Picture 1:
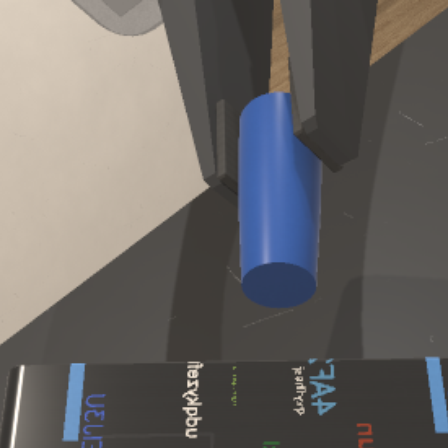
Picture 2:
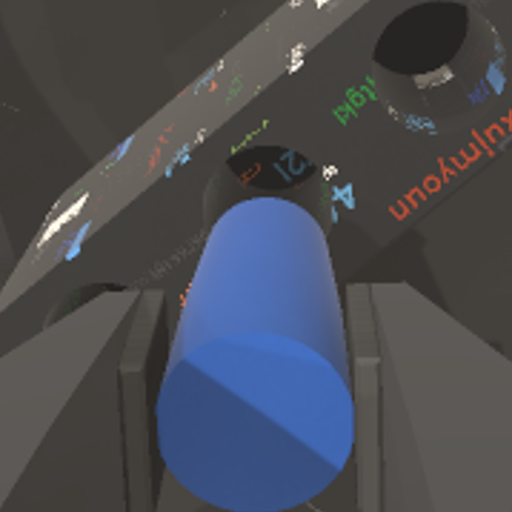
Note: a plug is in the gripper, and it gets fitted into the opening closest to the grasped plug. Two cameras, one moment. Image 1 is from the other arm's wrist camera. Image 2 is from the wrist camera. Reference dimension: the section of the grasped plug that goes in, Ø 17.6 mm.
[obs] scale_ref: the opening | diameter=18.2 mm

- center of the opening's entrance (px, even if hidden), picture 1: (287, 393)
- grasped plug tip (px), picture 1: (278, 286)
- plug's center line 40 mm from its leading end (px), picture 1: (280, 142)
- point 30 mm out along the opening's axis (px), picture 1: (281, 262)
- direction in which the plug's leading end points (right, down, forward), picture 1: [0.02, 0.86, -0.51]
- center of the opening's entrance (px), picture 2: (268, 209)
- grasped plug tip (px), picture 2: (267, 255)
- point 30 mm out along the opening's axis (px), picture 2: (263, 276)
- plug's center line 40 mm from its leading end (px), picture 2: (256, 399)
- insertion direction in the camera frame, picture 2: [0.00, -0.26, 0.97]
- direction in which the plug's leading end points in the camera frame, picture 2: [0.01, -0.31, 0.95]
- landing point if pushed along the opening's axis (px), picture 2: (270, 204)
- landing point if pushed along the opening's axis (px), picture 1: (282, 393)
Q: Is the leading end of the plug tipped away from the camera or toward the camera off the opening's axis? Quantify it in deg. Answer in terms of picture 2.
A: toward, 3.1 deg
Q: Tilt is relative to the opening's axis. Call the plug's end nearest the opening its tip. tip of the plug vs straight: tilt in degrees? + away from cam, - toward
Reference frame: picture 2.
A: -3.1°
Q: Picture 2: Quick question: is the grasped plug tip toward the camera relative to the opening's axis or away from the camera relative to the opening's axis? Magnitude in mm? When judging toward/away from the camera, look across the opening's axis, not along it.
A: toward, 0.8 mm
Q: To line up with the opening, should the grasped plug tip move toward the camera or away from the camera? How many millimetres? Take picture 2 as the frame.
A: away, 0.8 mm
